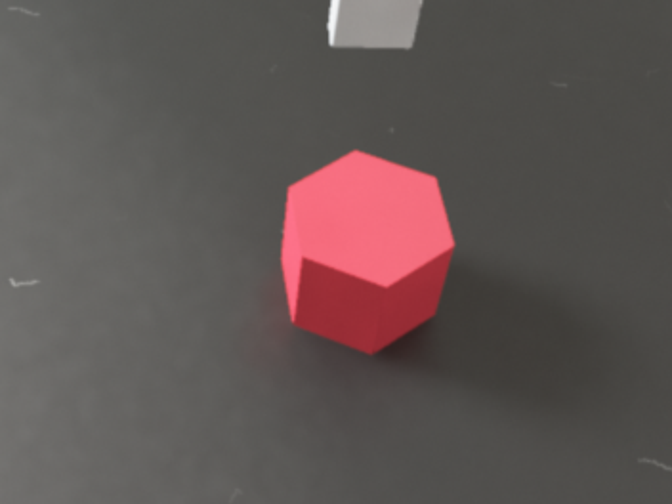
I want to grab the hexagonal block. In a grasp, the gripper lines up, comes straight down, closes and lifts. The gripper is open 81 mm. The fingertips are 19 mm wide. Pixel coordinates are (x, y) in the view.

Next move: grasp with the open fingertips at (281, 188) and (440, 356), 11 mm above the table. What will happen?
It's held firmly, and lifts cleanly.
